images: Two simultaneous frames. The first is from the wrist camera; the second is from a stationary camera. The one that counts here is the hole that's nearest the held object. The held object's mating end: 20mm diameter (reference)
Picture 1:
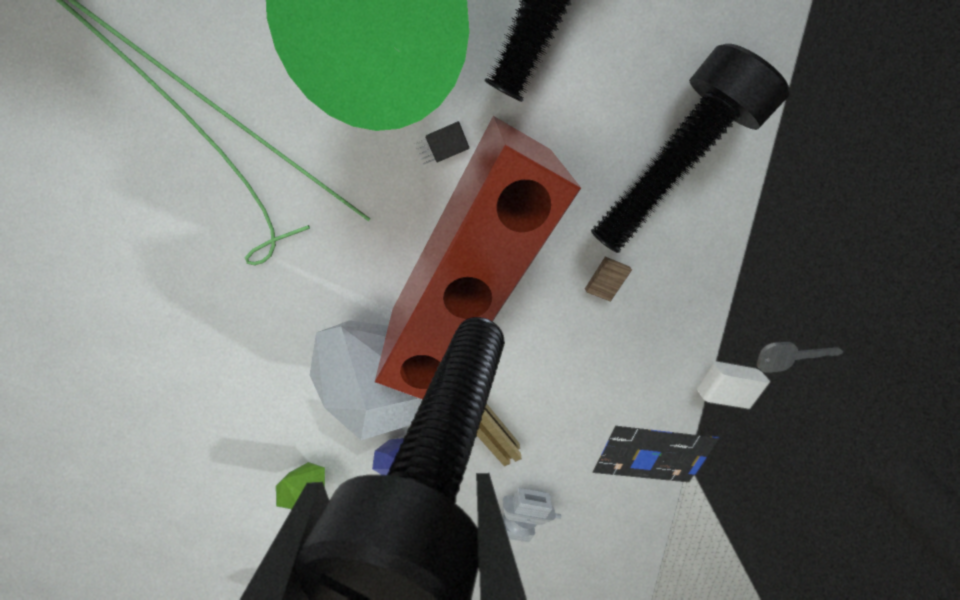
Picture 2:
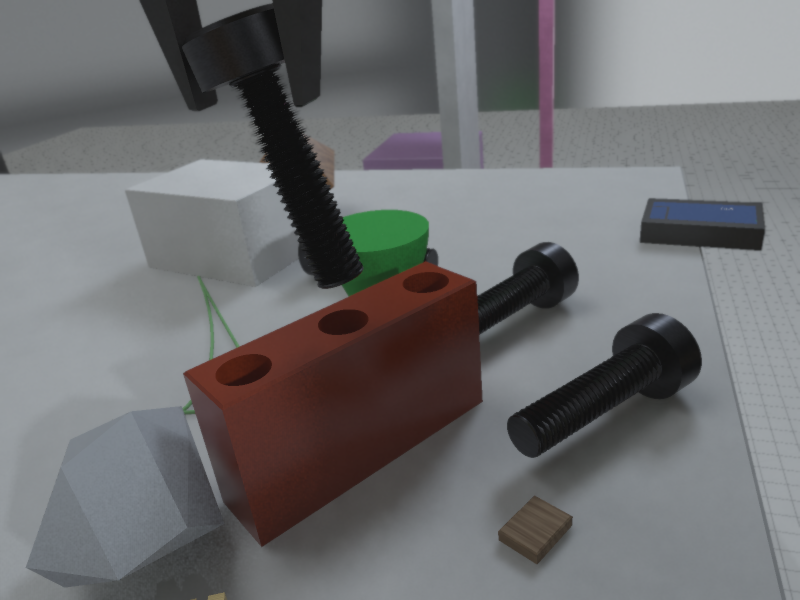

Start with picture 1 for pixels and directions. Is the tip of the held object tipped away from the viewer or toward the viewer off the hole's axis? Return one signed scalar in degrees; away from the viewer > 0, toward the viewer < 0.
1
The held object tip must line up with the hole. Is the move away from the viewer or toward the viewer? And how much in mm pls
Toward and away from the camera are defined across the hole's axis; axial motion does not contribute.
toward, 4.3 mm
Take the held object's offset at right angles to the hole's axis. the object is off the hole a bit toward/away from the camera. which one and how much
away, 4.3 mm
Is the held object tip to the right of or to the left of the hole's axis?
right
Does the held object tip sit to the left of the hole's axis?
no
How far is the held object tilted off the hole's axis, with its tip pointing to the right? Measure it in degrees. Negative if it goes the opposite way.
15
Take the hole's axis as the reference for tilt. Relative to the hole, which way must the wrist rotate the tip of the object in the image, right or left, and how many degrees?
Left, 15 degrees
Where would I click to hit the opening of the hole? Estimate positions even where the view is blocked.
[467, 298]
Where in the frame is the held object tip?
[480, 336]
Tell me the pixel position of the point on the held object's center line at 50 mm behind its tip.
[442, 433]
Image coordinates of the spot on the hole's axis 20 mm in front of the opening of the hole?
[468, 324]
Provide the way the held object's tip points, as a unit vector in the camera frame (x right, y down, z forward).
[0.23, -0.50, 0.84]
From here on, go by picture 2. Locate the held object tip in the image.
[341, 277]
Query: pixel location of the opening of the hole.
[343, 321]
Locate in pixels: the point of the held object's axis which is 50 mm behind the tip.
[289, 155]
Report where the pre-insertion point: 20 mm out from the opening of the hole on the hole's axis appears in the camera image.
[336, 278]
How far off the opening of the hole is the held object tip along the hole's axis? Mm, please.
22.6 mm
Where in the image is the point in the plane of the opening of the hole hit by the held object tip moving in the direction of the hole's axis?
[349, 327]
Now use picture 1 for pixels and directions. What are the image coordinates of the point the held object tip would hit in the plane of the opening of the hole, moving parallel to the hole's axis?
[478, 306]
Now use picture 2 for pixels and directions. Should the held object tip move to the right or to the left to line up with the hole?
left
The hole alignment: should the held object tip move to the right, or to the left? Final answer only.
left
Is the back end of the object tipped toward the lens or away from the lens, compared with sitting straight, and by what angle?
Away from the lens, 8°
